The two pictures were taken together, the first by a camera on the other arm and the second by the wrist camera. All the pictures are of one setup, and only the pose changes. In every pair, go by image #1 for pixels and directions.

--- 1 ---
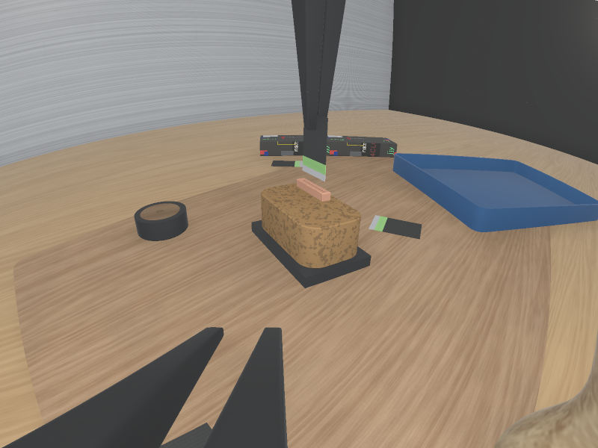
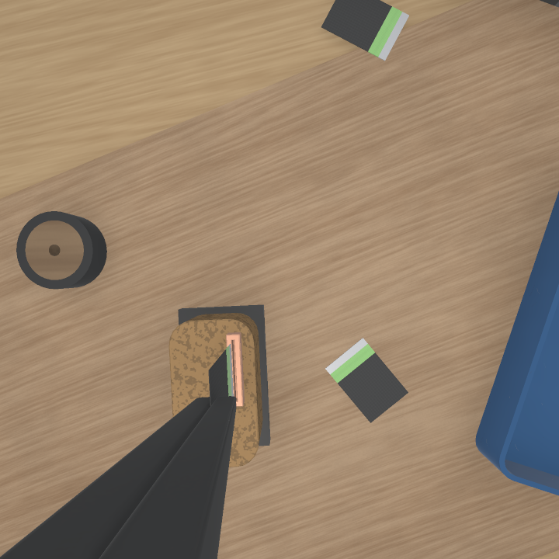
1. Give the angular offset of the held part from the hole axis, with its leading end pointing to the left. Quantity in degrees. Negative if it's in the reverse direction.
0
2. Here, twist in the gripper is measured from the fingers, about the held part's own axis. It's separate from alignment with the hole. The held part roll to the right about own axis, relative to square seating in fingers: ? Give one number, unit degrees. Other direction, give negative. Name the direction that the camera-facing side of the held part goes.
0
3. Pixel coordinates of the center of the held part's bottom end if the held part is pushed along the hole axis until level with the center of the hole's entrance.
[312, 185]

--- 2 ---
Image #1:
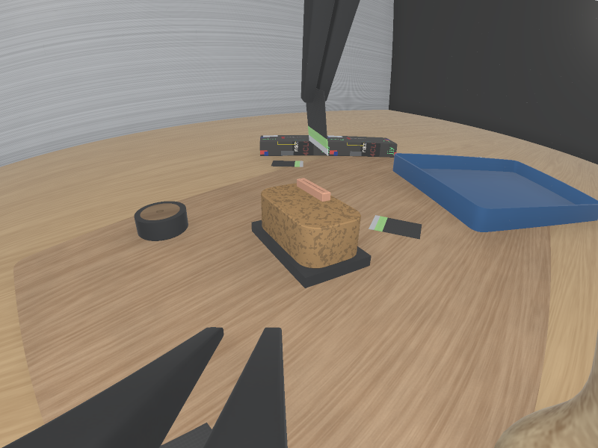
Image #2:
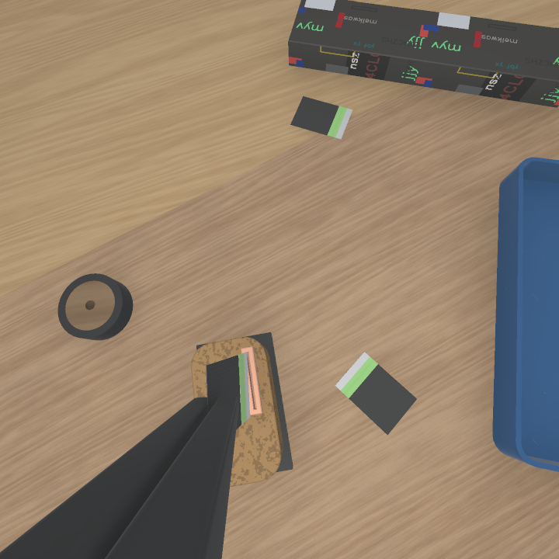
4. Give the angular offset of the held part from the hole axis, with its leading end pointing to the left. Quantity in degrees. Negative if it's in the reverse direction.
-6
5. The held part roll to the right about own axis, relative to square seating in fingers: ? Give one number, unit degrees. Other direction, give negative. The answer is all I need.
1
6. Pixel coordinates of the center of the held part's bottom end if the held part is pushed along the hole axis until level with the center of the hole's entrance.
[316, 185]

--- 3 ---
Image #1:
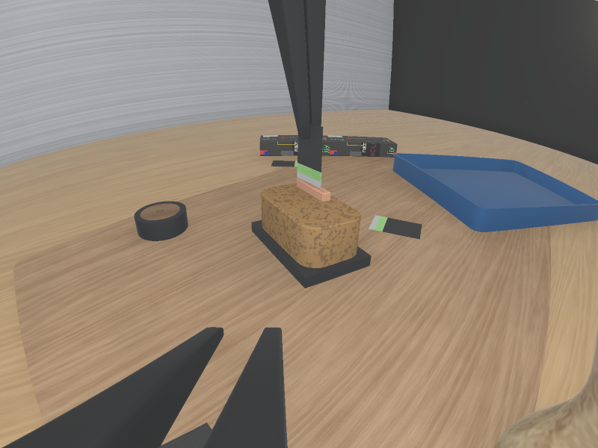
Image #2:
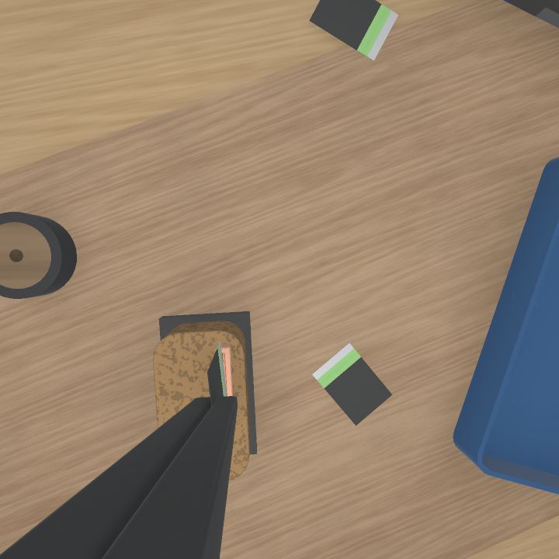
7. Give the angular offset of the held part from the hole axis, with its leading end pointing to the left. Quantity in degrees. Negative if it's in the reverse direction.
0
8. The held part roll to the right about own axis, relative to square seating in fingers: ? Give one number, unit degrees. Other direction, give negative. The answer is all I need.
3
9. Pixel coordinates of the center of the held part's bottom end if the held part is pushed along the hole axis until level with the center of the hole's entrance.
[308, 182]
